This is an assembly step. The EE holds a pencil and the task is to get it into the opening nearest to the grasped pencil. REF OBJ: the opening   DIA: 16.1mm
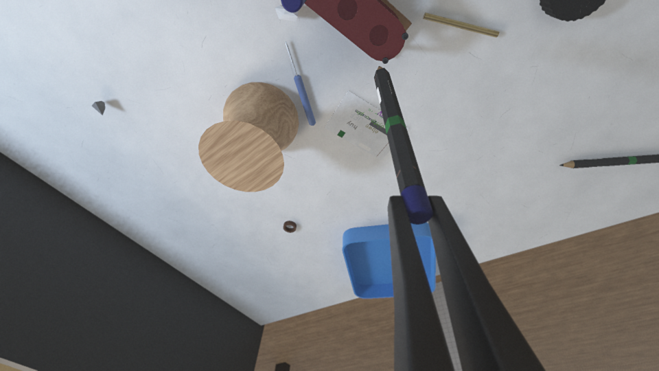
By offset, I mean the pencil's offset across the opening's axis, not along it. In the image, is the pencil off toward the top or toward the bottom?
Bottom

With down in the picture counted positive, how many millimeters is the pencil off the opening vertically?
10.2 mm

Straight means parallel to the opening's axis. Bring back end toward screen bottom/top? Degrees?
Toward screen top, 6°

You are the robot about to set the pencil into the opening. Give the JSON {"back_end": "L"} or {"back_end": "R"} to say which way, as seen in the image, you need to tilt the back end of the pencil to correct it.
{"back_end": "L"}

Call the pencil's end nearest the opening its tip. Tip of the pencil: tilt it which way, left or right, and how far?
3° to the right

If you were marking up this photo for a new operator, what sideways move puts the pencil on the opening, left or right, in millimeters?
Right, 2.0 mm
